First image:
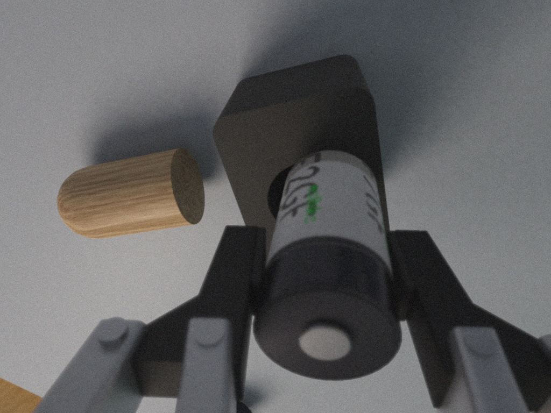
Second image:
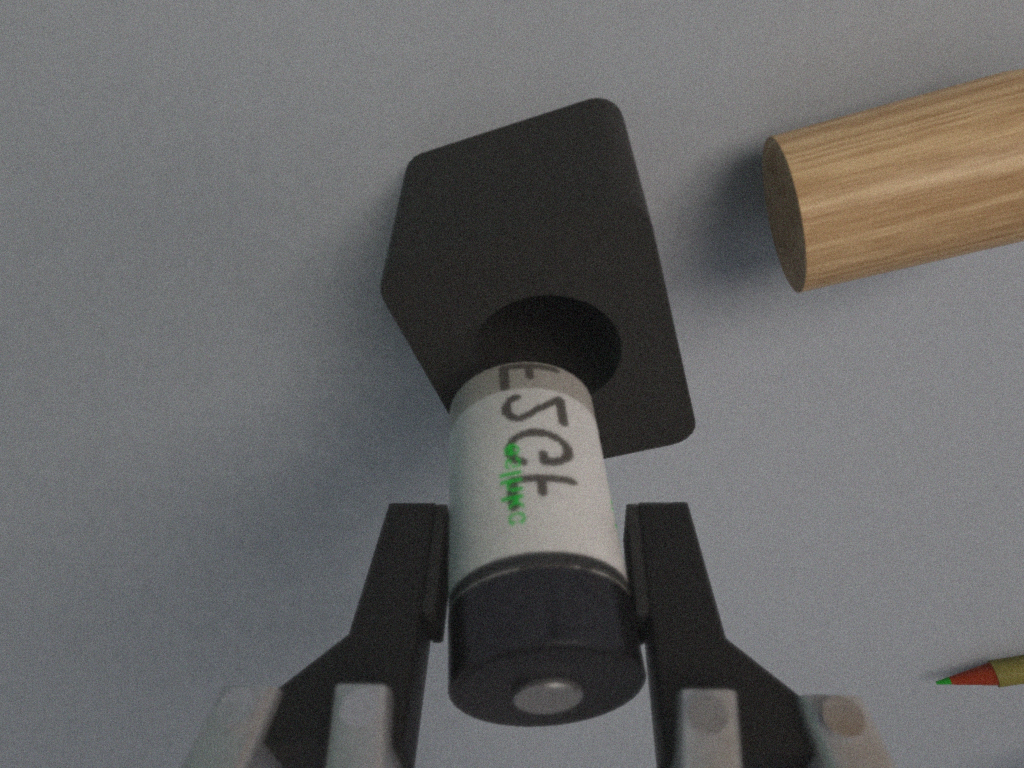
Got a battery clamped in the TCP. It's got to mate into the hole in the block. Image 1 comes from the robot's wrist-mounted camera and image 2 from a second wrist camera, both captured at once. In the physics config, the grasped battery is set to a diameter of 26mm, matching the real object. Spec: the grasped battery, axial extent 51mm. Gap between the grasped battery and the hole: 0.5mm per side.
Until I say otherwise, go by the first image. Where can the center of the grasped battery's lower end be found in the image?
(330, 191)

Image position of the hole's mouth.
(310, 200)

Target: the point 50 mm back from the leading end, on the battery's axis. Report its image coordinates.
(325, 338)

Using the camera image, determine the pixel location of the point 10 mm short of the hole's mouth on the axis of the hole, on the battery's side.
(310, 218)

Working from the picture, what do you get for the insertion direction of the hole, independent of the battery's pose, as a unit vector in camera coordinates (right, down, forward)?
[0.08, -0.55, 0.83]

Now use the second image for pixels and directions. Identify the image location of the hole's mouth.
(546, 355)

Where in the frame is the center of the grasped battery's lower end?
(521, 413)

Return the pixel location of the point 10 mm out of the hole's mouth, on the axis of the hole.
(548, 394)

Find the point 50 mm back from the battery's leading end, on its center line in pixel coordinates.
(547, 690)

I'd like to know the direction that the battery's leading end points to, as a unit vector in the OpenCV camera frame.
[-0.06, -0.69, 0.72]

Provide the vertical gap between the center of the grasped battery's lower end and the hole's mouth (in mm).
7.0 mm

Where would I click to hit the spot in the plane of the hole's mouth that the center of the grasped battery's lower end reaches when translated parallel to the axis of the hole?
(520, 386)

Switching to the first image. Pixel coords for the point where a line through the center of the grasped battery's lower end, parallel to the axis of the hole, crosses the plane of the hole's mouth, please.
(329, 179)

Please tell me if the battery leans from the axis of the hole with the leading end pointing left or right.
right

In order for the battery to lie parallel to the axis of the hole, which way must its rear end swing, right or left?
right

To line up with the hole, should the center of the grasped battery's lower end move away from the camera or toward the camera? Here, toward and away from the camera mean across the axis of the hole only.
away

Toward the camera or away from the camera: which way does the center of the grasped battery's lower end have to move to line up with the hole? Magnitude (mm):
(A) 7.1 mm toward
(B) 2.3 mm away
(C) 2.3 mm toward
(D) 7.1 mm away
D

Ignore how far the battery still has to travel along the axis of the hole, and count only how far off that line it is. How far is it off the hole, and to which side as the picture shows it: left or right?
5.8 mm to the right

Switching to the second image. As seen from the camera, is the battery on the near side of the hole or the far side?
far

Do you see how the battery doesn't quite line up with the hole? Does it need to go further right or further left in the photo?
It needs to go further right.

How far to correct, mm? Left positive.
-5.0 mm
